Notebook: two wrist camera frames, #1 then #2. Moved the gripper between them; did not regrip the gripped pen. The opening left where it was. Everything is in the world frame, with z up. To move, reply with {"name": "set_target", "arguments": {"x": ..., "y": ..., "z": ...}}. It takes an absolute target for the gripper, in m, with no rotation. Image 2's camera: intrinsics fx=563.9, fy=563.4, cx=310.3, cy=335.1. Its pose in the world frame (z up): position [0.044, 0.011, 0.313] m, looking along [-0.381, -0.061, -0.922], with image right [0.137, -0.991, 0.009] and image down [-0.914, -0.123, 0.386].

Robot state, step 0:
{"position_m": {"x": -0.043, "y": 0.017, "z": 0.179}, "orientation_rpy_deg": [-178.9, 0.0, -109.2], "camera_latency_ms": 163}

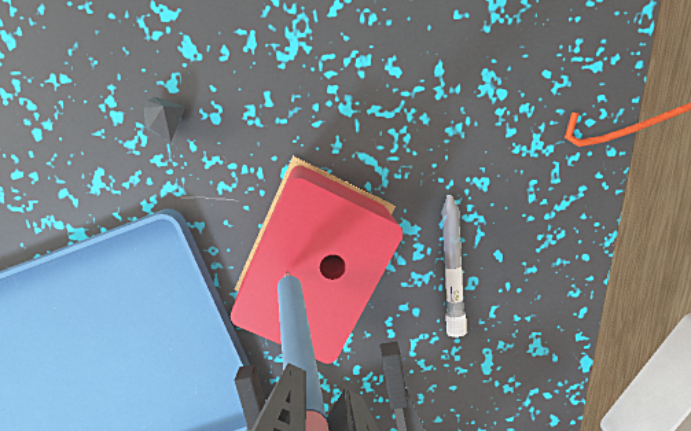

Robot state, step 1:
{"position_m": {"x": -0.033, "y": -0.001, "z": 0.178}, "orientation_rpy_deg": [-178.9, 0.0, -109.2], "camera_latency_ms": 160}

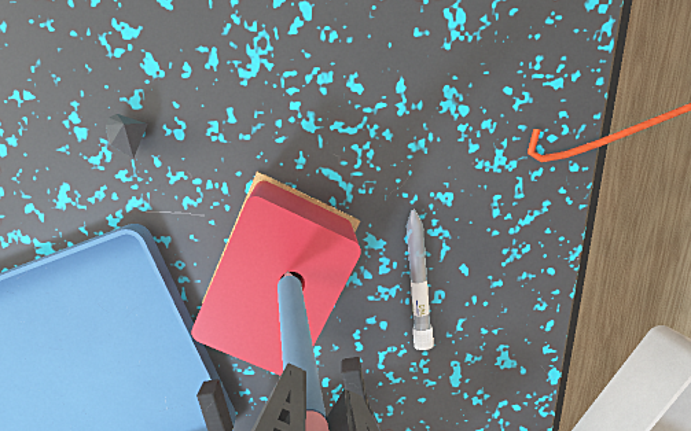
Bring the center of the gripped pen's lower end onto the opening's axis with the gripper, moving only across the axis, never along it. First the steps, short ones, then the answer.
Now at {"x": -0.033, "y": -0.001, "z": 0.178}
Move by {"x": -0.006, "y": -0.003, "z": 0.000}
x: -0.033 - 0.006 = -0.039
y: -0.001 - 0.003 = -0.004
z: 0.178 + 0.000 = 0.178
So: {"name": "set_target", "arguments": {"x": -0.039, "y": -0.004, "z": 0.178}}
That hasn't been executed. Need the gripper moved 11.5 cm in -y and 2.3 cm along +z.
{"name": "set_target", "arguments": {"x": -0.033, "y": -0.116, "z": 0.201}}
